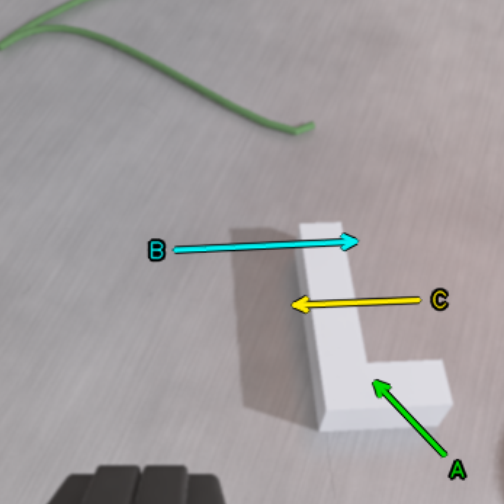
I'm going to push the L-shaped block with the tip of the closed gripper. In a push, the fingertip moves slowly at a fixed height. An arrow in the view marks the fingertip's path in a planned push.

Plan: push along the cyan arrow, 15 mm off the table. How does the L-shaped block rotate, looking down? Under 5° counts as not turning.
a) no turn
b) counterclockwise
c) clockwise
c
